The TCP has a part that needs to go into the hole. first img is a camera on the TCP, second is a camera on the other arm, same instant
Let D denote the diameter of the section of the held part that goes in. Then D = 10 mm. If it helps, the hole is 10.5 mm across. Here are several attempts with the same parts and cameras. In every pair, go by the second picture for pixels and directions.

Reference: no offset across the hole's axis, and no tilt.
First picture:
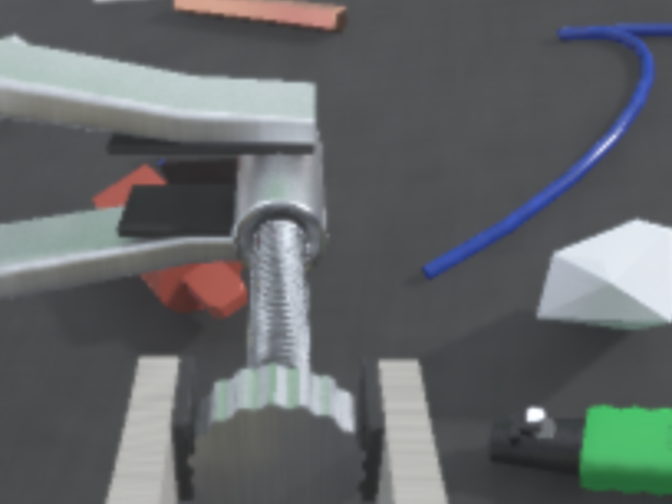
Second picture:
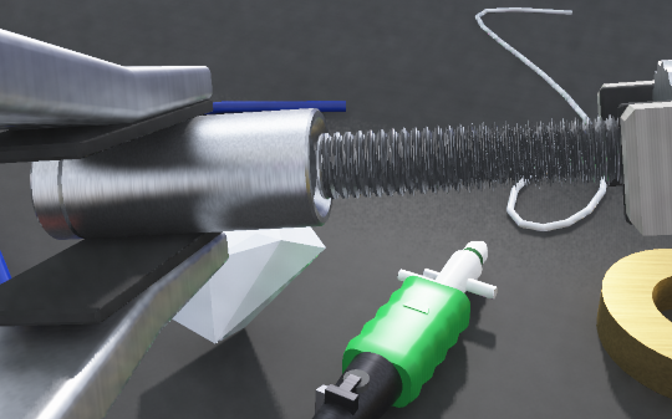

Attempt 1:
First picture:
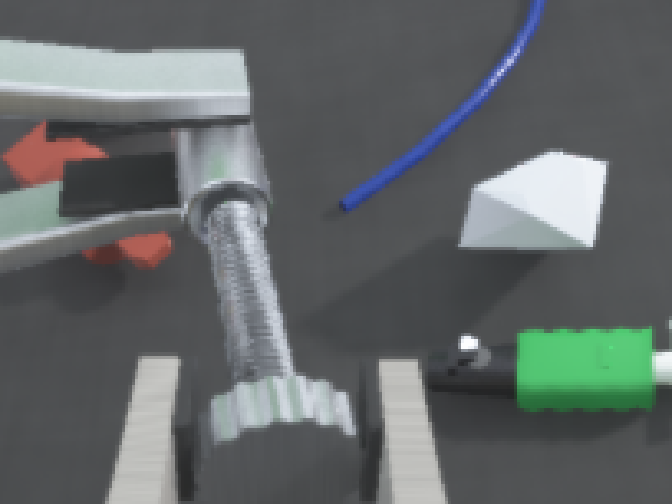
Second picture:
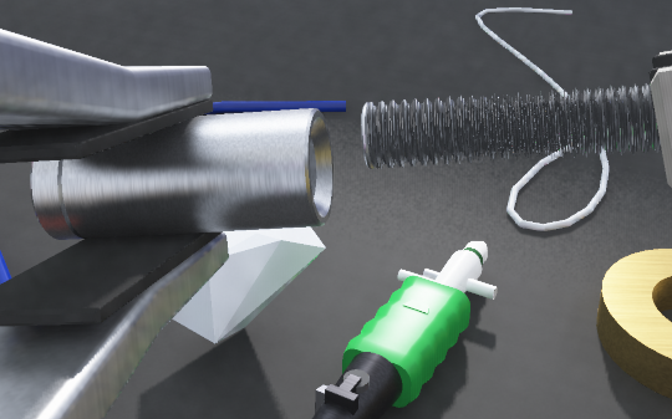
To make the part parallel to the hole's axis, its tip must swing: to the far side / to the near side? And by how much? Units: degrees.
0°
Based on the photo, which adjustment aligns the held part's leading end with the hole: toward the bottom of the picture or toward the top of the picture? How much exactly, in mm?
Down, 4.0 mm

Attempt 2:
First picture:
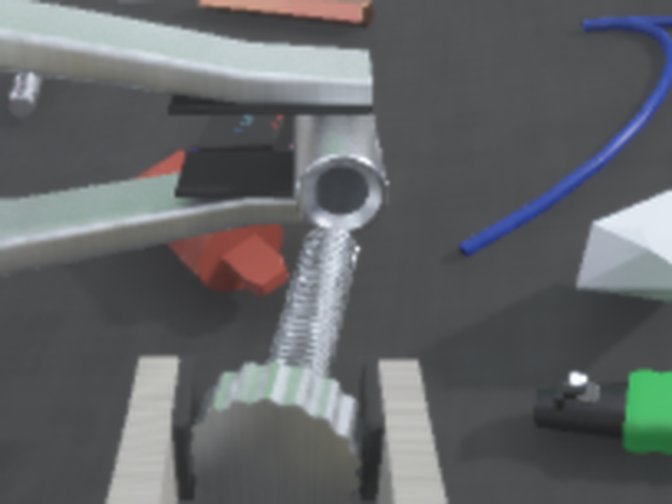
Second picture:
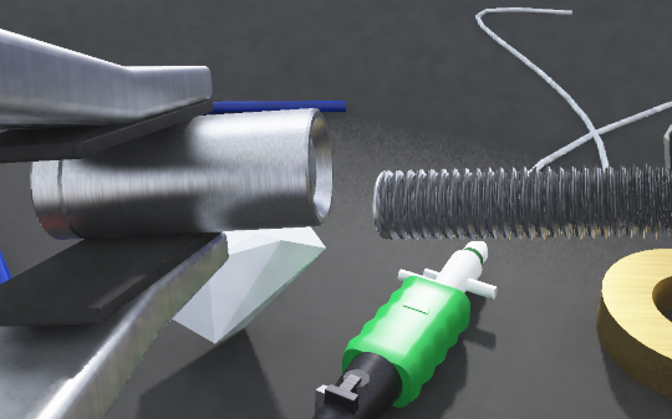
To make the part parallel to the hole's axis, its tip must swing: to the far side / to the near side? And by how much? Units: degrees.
Near side, 10°
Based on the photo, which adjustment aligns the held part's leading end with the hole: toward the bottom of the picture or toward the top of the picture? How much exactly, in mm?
Up, 6.0 mm

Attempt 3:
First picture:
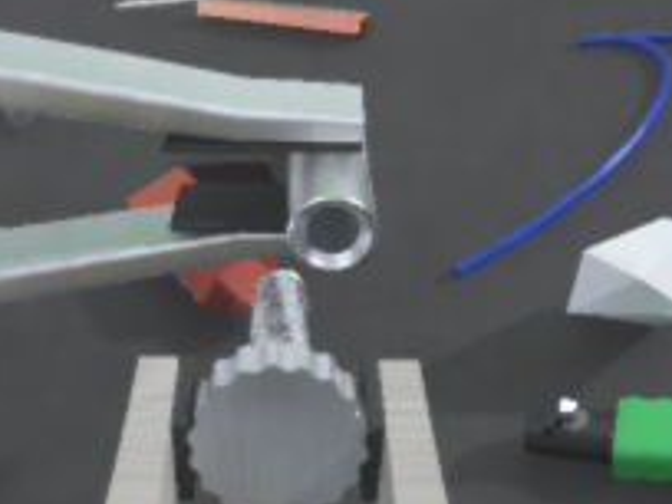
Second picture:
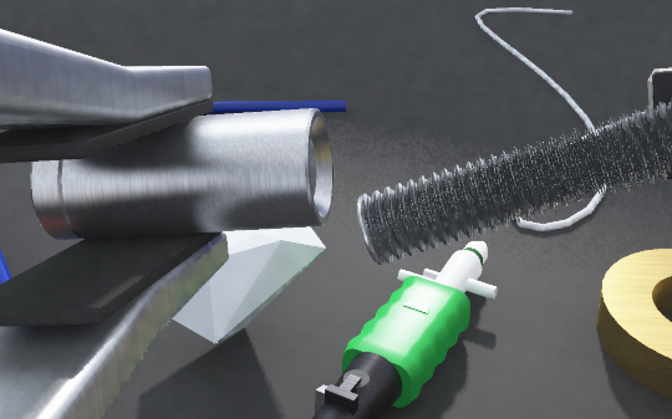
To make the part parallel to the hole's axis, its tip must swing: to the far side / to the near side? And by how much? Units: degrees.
Near side, 3°
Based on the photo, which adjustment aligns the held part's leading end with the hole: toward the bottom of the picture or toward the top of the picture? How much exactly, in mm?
Up, 9.2 mm

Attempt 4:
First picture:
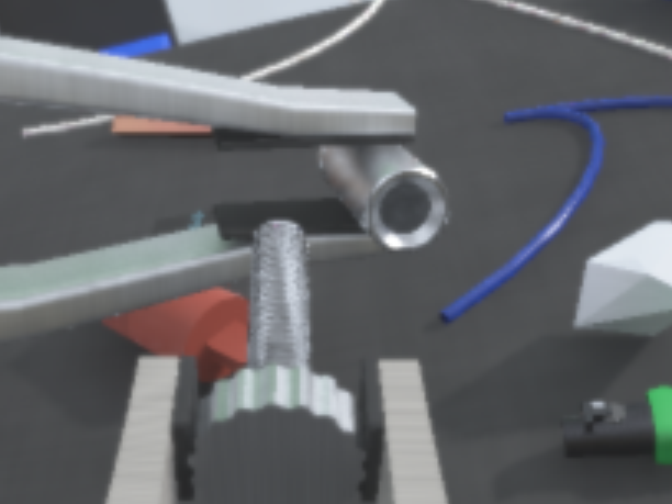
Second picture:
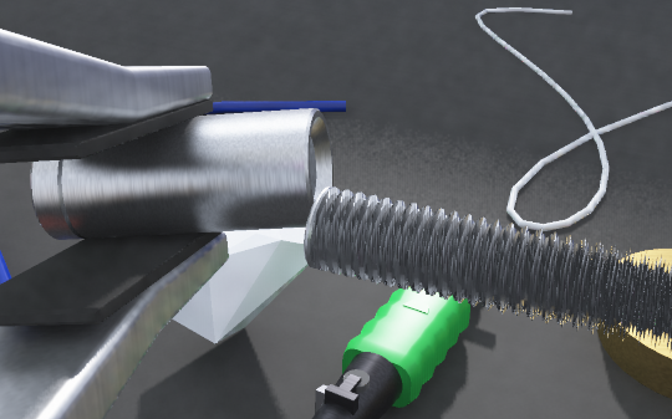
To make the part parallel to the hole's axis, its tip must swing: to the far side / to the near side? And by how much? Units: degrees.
Near side, 8°
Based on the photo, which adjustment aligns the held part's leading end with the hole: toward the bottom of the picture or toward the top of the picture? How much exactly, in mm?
Up, 7.7 mm

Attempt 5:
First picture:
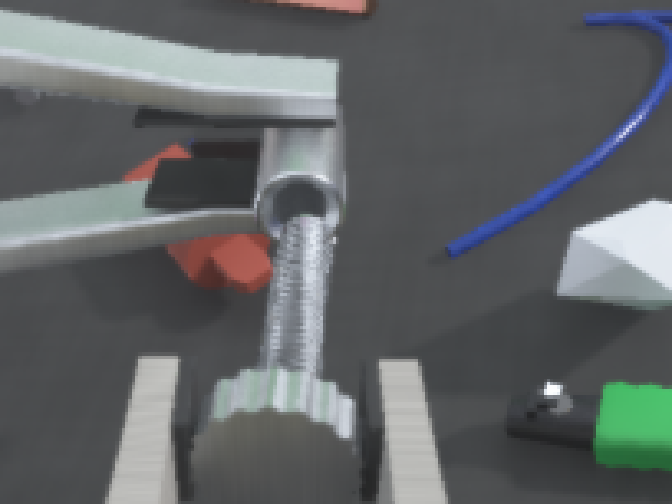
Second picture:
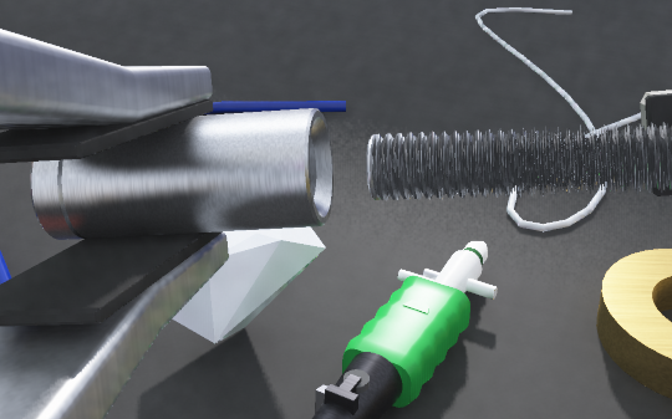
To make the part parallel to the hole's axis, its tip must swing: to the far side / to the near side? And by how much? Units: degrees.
Near side, 3°
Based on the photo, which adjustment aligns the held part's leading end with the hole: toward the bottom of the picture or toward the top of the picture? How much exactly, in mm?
Up, 0.5 mm
